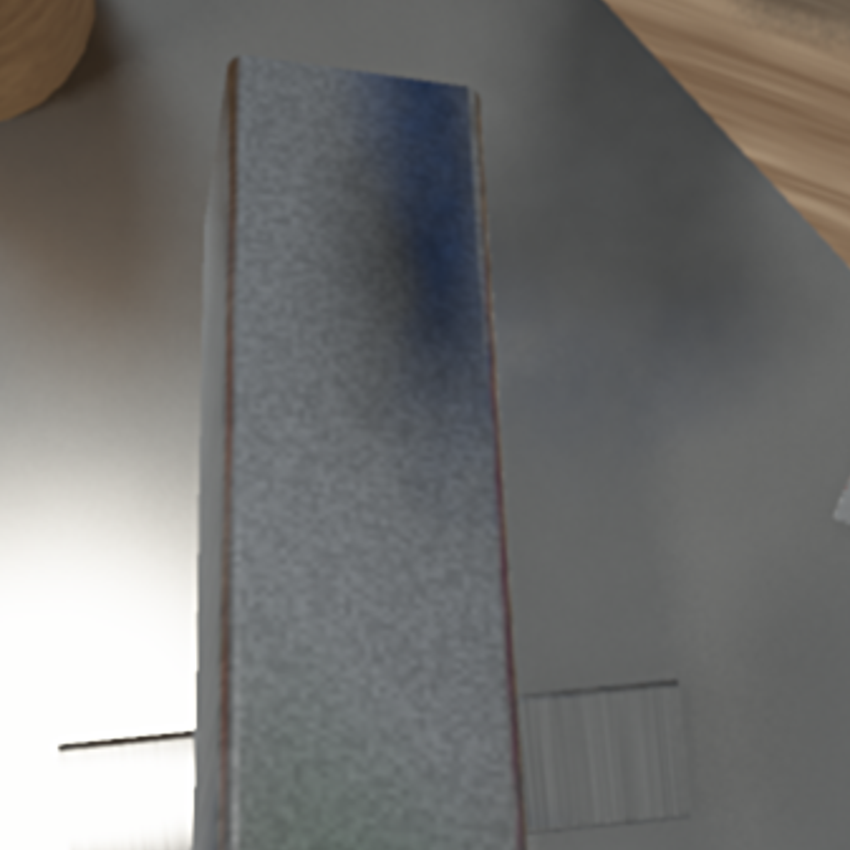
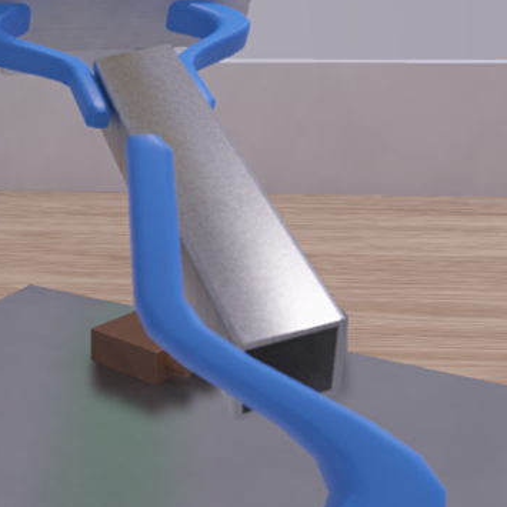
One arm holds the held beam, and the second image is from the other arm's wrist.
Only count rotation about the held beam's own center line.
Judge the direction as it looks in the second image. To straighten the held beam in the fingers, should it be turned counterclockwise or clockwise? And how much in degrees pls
Clockwise, 11°
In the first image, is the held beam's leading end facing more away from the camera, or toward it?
Away
